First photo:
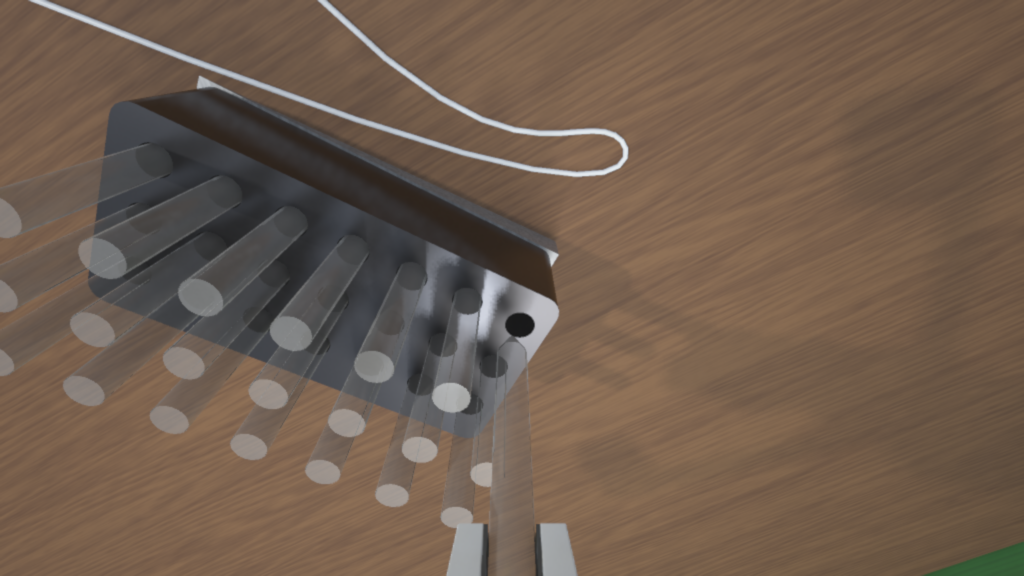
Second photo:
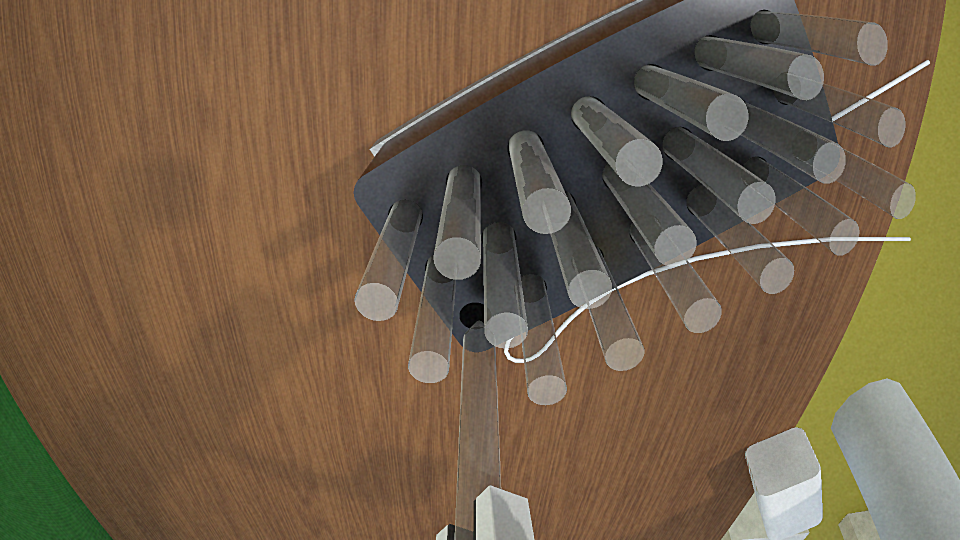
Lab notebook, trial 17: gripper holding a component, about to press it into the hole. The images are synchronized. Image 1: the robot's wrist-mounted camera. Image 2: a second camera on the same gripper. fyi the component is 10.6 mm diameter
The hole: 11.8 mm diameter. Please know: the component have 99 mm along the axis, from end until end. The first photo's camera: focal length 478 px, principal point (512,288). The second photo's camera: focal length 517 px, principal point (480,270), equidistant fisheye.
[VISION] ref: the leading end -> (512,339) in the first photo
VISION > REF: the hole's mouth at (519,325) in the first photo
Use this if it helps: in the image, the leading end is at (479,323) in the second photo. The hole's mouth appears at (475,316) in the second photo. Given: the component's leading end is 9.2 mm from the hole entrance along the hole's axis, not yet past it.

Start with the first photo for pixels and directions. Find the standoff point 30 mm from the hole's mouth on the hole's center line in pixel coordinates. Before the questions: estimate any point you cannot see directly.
(521,373)

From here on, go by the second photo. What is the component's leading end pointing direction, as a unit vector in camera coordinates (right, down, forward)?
[0.00, -0.47, 0.88]

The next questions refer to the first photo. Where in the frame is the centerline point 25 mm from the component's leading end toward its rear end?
(512,381)

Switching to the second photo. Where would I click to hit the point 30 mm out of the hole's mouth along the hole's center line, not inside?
(474,367)

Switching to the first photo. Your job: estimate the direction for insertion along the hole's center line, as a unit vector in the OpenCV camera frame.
[0.00, -0.47, 0.88]

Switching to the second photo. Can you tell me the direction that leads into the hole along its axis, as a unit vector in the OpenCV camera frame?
[0.00, -0.47, 0.88]

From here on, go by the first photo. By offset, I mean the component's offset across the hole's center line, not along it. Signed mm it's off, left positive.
3 mm

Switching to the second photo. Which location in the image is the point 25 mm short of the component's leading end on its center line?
(479,369)

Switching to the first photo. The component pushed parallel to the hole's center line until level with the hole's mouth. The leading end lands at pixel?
(512,325)

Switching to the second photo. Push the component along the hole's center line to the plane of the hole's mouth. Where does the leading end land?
(479,309)

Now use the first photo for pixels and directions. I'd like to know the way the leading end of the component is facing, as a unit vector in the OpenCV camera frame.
[0.00, -0.47, 0.88]
